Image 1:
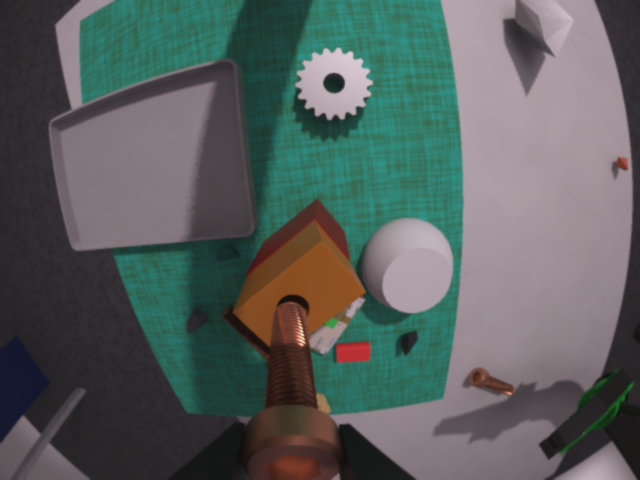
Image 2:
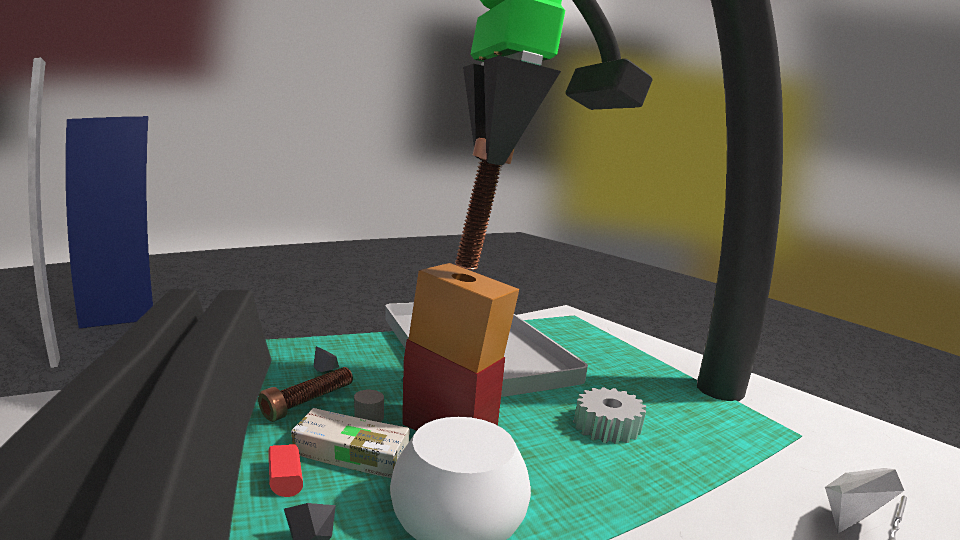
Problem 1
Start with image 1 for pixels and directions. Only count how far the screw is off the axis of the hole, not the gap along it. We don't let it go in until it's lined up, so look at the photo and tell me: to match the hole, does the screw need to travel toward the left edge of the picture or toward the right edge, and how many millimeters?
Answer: Toward the right edge, 1 mm
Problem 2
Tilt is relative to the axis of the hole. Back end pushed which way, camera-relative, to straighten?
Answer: Away from the camera.
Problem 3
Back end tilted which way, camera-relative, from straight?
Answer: Toward the camera.
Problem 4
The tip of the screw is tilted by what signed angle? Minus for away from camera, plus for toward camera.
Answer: -2°
